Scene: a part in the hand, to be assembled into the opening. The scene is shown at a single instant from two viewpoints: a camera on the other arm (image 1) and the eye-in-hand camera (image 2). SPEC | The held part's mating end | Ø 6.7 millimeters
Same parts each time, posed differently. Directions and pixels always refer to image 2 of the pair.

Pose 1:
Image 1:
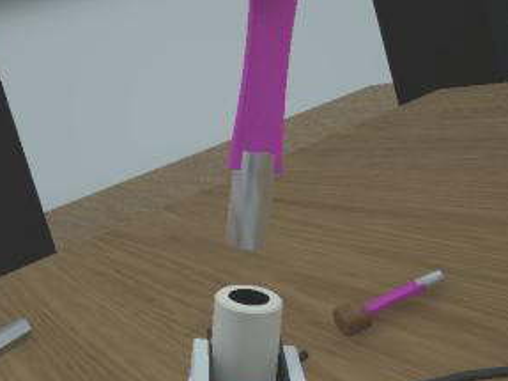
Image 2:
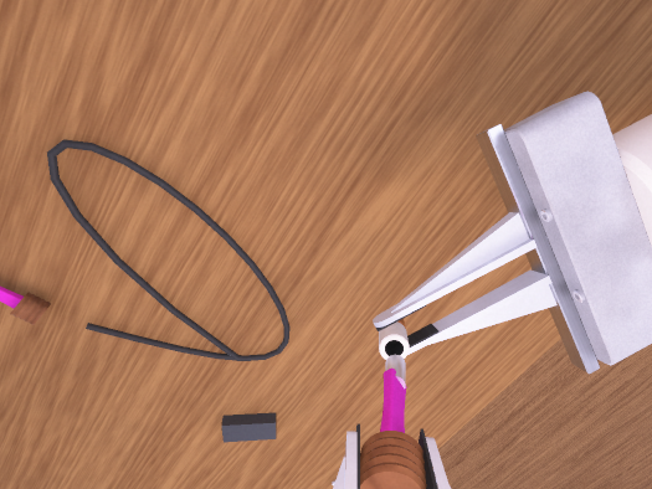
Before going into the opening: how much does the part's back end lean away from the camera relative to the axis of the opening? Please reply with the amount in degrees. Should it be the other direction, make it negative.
-1
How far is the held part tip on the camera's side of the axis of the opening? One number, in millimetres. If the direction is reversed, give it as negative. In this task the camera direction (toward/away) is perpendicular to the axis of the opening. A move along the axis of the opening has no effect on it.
-1.3
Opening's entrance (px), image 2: [394, 348]
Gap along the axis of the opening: 8.5 mm

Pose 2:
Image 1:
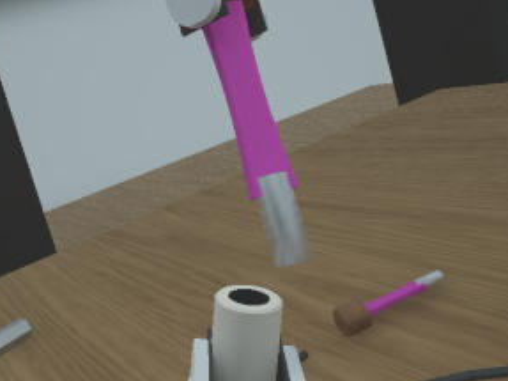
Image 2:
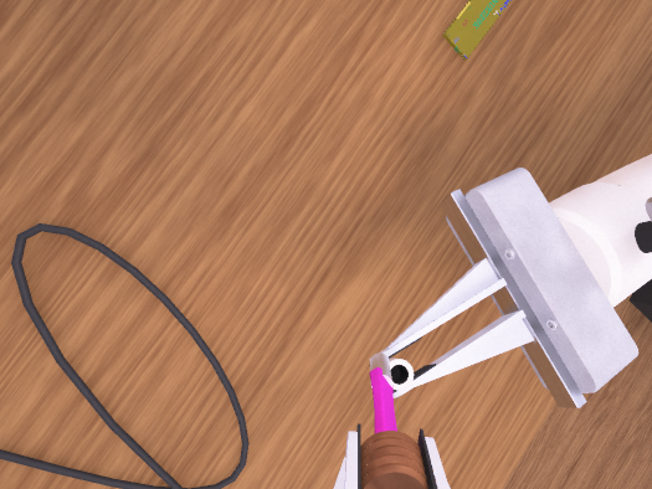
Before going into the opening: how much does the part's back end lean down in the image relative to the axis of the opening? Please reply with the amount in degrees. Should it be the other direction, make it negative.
+26
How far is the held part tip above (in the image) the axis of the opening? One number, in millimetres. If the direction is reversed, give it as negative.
+4.6
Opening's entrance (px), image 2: [399, 374]
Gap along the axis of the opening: 4.5 mm

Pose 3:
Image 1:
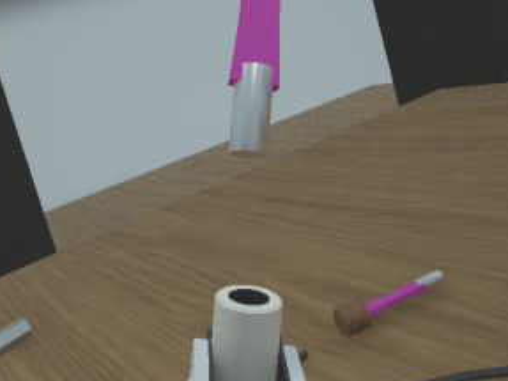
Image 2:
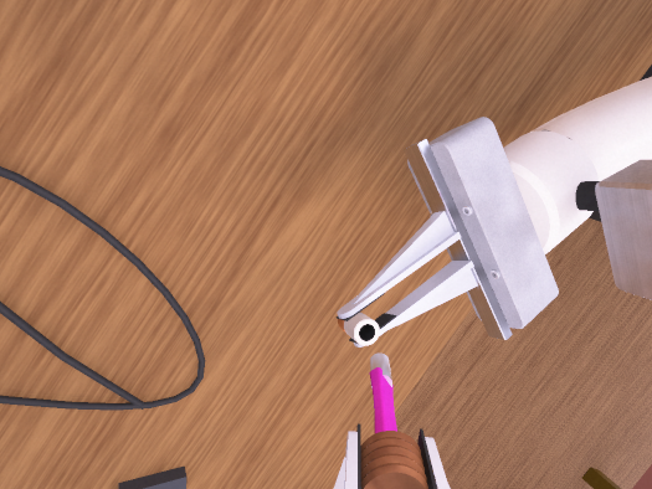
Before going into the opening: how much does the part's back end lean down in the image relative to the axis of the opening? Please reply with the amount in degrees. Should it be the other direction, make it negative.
+7
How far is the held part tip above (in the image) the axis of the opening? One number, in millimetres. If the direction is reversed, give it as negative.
-3.8
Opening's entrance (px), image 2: [367, 332]
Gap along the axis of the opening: 22.4 mm
